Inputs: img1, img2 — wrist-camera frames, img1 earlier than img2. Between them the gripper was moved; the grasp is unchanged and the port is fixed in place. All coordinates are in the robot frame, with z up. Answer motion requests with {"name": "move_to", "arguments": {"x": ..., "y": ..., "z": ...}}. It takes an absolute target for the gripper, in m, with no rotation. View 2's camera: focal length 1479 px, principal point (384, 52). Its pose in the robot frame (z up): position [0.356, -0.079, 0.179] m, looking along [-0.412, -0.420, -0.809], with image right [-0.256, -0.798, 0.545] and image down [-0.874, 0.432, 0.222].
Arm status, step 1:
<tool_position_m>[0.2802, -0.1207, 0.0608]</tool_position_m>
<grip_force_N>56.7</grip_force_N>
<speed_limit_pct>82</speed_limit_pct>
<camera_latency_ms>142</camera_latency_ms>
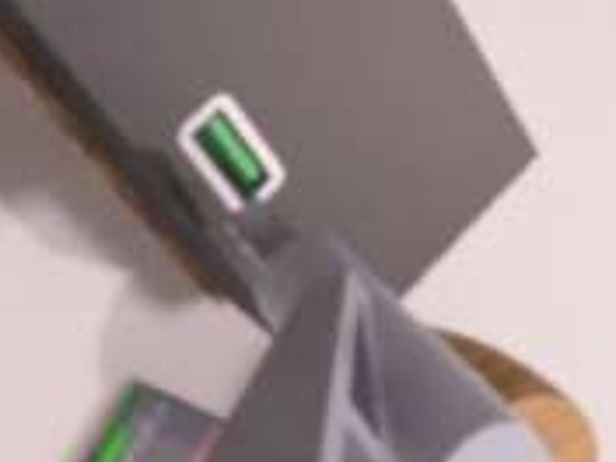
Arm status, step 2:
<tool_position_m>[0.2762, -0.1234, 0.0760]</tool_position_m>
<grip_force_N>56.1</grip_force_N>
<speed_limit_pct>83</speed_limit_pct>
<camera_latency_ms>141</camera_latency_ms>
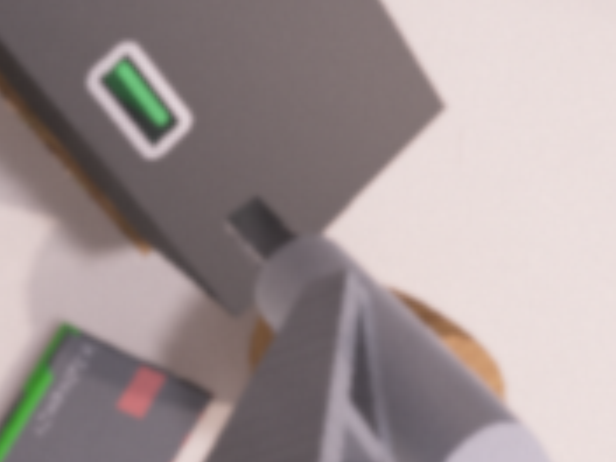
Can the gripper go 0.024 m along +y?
{"name": "move_to", "arguments": {"x": 0.2762, "y": -0.0994, "z": 0.0760}}

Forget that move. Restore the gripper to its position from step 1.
{"name": "move_to", "arguments": {"x": 0.2802, "y": -0.1207, "z": 0.0608}}
